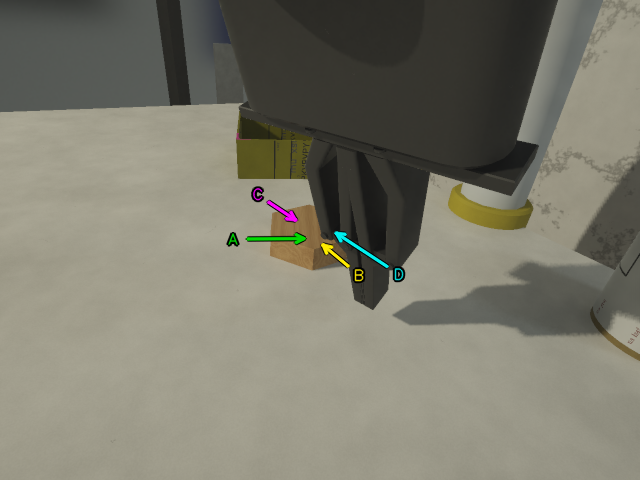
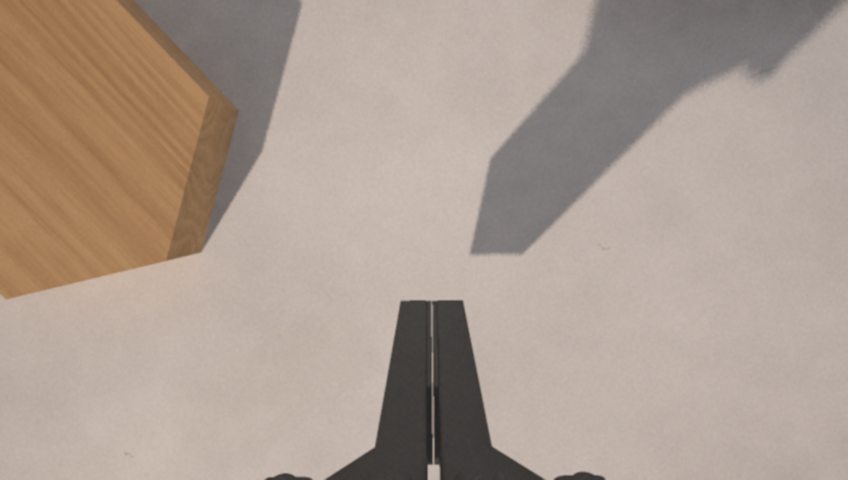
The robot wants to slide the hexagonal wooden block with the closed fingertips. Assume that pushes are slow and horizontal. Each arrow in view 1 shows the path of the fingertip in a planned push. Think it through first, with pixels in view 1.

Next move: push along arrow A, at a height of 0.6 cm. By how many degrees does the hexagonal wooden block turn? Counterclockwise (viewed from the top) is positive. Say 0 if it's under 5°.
Center of mass: [310, 234]
Path: [247, 239] to [304, 238]
The line of the push goes through the center of mass.
That leaves almost no lever to turn it.
Answer: 0
